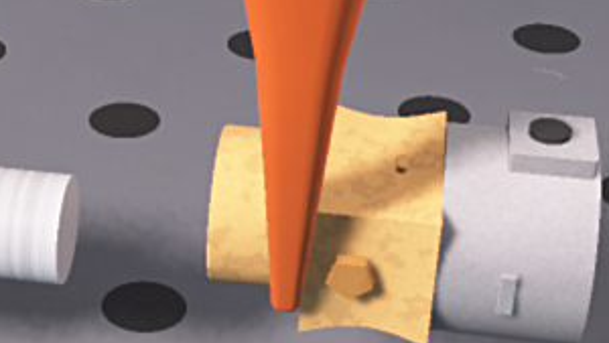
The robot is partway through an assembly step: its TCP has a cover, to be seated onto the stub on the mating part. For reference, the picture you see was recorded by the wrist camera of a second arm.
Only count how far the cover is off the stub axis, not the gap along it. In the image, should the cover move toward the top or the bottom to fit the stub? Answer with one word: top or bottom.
bottom
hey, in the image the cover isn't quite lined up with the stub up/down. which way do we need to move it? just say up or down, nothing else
down
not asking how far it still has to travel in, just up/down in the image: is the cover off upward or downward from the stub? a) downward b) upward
b
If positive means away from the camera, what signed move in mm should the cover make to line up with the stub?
+5.0 mm
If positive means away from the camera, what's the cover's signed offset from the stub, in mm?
-5.0 mm
